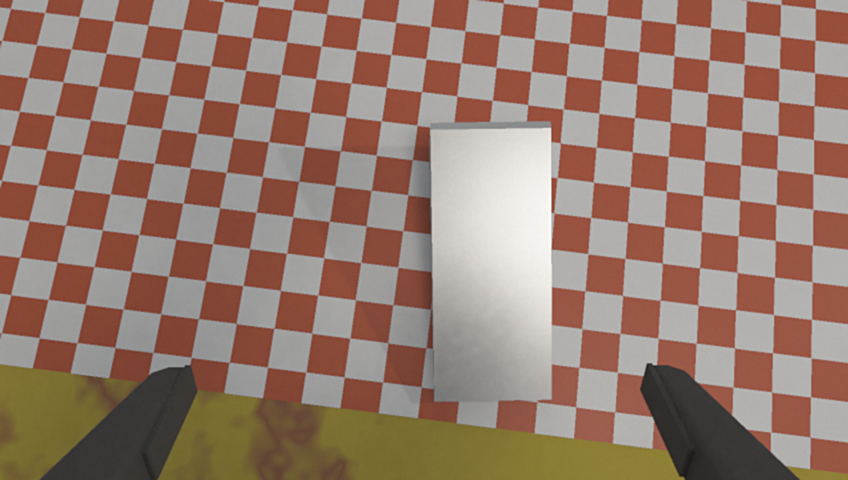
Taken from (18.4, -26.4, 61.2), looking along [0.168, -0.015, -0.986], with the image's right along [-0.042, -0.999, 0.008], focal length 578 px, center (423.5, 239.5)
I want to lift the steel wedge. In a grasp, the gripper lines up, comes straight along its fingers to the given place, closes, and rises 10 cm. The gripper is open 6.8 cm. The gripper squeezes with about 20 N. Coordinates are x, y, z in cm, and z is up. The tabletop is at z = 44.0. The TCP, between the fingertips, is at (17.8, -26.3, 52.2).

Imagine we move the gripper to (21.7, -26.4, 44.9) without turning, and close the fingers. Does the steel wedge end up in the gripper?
No
